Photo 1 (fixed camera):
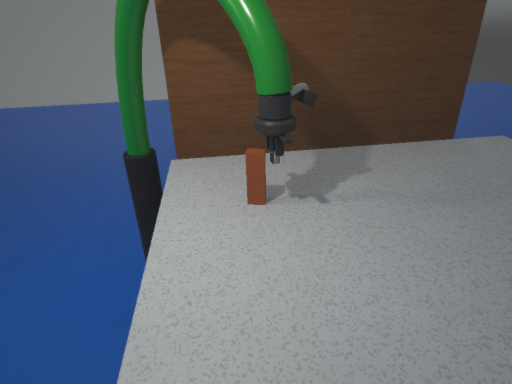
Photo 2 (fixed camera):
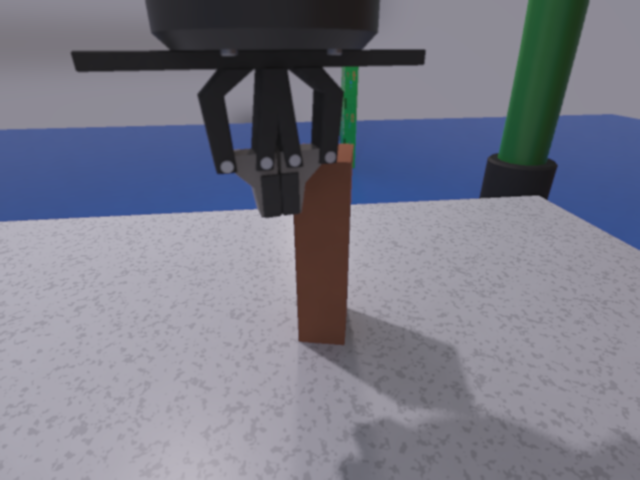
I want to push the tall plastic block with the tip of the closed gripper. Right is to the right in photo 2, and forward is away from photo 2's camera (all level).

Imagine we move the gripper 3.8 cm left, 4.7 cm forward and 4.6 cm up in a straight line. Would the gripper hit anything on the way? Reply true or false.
false
